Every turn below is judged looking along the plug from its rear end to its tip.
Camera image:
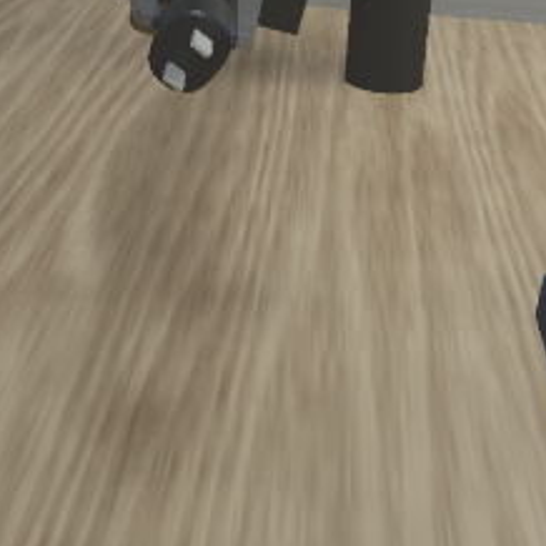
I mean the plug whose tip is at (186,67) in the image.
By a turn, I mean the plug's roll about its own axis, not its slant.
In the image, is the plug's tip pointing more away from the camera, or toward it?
toward

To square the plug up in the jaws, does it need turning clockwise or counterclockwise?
clockwise
